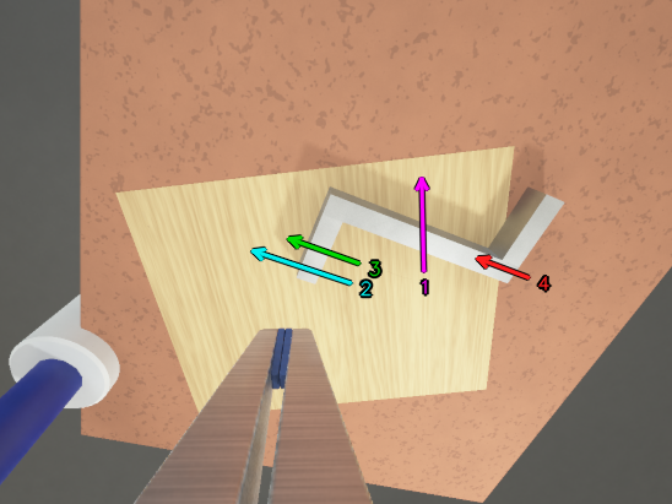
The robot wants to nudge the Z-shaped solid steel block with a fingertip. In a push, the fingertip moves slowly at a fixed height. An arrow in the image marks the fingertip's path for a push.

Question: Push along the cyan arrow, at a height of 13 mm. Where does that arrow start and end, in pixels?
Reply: From (350, 283) to (253, 251)

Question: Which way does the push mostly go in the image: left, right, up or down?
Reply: left

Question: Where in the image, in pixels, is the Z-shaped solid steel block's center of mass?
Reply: (420, 235)

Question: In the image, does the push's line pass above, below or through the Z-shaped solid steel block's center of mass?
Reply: Below it

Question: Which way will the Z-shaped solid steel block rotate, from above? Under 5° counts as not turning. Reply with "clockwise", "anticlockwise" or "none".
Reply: clockwise
